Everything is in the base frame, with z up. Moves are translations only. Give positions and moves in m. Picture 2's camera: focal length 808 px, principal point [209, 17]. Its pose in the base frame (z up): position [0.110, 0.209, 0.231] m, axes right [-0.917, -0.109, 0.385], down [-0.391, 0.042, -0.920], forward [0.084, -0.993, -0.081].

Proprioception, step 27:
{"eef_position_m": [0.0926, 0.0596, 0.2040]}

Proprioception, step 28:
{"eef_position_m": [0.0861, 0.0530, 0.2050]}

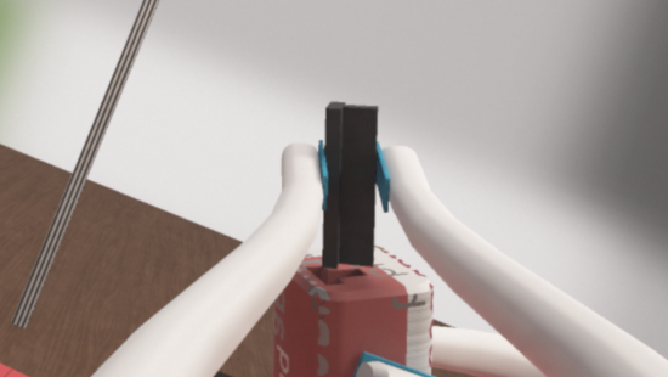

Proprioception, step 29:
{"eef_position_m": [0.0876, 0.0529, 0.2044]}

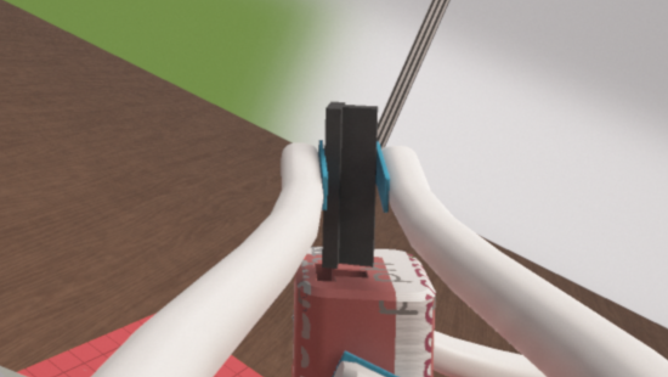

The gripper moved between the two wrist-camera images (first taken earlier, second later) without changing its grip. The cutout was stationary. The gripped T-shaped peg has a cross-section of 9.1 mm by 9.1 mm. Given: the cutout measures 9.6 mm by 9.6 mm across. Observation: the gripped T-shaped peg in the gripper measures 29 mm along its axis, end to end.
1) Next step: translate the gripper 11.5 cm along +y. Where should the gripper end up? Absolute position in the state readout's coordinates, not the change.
[0.0876, 0.1679, 0.2044]
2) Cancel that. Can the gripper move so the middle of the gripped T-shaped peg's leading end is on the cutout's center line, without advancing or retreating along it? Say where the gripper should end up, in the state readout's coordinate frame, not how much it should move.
[0.0888, 0.0516, 0.2039]
